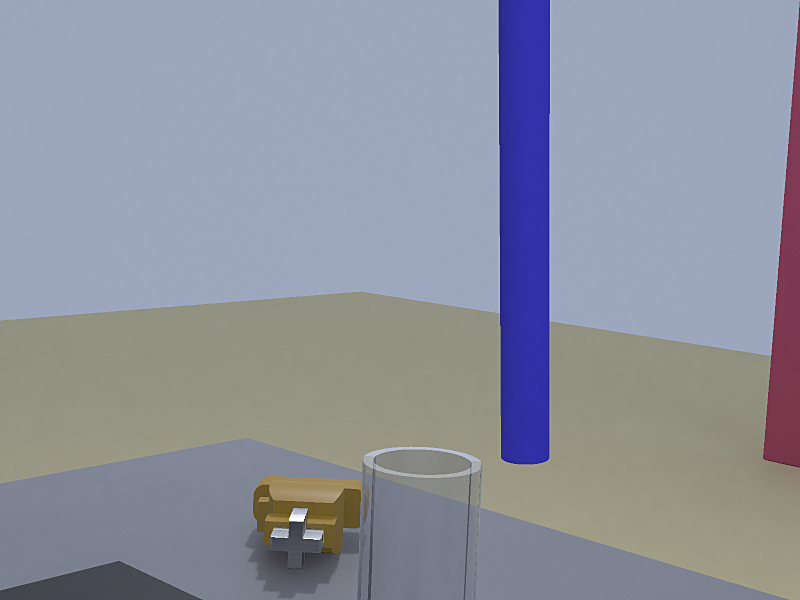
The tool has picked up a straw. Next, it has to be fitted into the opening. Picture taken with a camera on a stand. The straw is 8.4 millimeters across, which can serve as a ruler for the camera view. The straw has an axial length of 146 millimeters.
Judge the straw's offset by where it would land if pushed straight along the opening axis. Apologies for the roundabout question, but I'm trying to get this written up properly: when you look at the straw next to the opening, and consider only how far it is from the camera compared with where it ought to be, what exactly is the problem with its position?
It's too close to the camera
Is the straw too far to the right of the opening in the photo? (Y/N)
Y
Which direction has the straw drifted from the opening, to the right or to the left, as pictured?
It has drifted to the right.
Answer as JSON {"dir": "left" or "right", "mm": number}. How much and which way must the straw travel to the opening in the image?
{"dir": "left", "mm": 18.0}
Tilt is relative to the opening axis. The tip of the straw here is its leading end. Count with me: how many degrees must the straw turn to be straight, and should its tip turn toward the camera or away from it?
3 degrees, toward the camera.
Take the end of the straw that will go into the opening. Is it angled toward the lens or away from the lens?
Away from the lens
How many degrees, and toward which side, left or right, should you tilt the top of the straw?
3 degrees, right
